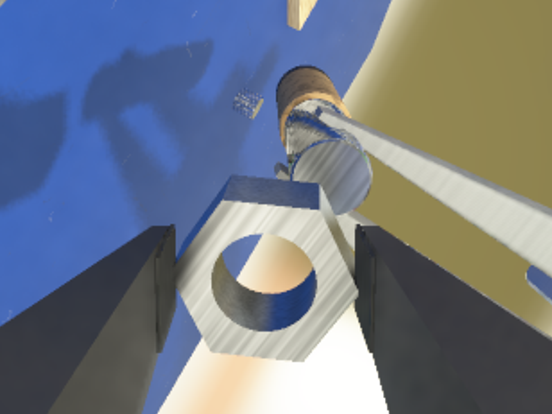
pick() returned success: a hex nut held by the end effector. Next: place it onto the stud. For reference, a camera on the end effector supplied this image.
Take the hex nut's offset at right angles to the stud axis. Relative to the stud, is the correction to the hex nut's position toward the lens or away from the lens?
Toward the lens
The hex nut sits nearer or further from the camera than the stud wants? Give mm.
Further, 8 mm.
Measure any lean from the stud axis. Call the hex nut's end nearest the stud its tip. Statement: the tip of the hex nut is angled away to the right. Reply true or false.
true
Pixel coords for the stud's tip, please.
(331, 179)
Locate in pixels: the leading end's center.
(269, 249)
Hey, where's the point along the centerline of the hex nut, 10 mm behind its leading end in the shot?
(266, 268)
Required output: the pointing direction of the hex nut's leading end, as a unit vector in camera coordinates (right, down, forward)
[0.07, -0.25, 0.97]
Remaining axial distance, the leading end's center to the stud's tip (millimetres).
18 mm
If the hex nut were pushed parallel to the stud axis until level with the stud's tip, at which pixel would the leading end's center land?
(268, 222)
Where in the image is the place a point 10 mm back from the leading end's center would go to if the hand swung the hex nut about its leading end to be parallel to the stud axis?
(269, 267)
